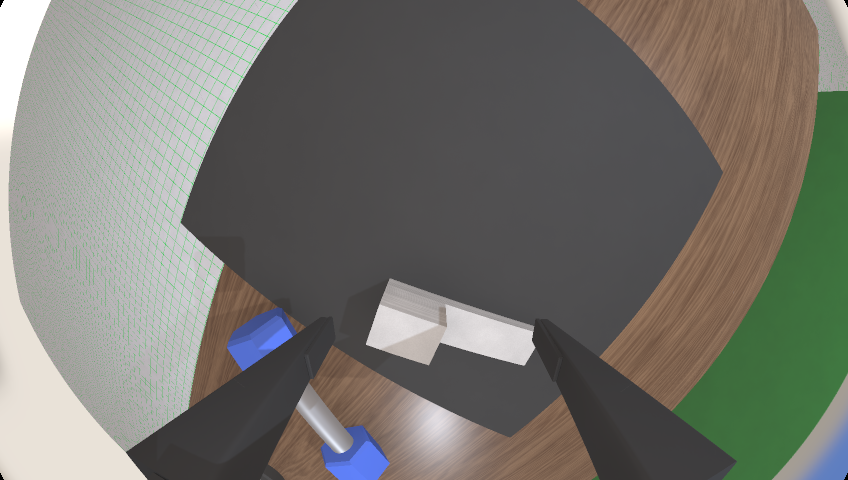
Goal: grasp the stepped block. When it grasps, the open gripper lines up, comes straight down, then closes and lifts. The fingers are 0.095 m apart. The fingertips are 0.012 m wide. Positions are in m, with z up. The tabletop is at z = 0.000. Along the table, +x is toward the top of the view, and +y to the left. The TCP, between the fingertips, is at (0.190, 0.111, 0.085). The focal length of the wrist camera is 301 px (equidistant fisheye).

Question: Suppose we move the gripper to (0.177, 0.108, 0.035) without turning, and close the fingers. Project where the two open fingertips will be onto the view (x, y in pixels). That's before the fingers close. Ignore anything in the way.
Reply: (363, 305) and (511, 306)

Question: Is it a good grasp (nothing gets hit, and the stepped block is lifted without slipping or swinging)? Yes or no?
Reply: No

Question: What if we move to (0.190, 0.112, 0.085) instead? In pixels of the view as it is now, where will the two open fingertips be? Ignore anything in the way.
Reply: (331, 327) and (530, 329)

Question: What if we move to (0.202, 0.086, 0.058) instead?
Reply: (390, 285) and (562, 283)
